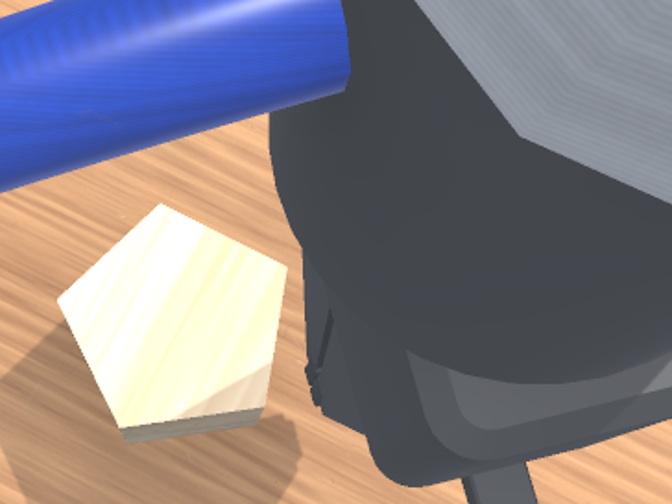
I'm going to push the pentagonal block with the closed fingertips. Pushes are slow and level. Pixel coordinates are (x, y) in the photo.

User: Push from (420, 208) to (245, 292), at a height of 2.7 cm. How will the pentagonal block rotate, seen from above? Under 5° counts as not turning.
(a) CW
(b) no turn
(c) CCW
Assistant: b
